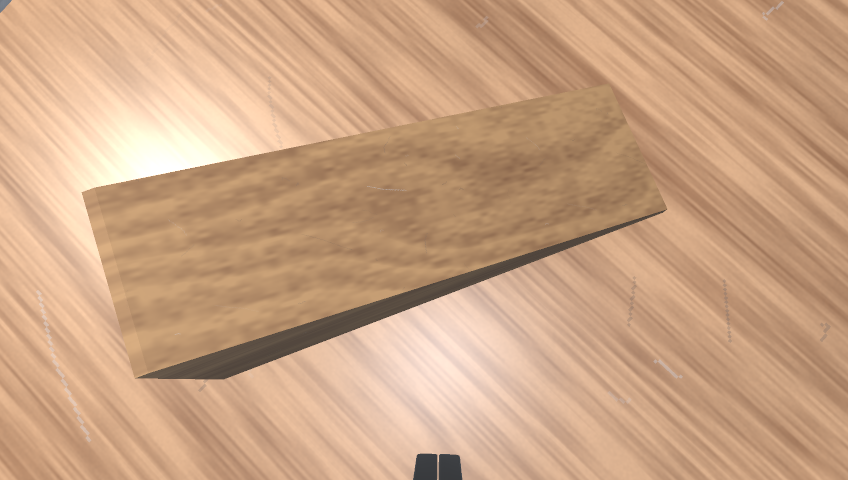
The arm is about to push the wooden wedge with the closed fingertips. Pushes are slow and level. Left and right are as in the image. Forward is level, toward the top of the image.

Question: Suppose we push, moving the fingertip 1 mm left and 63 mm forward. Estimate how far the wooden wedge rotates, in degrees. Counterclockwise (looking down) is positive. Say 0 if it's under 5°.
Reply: 41

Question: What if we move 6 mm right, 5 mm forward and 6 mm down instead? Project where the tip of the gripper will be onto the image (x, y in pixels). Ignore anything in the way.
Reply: [472, 437]

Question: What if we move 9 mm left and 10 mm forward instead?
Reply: [387, 408]
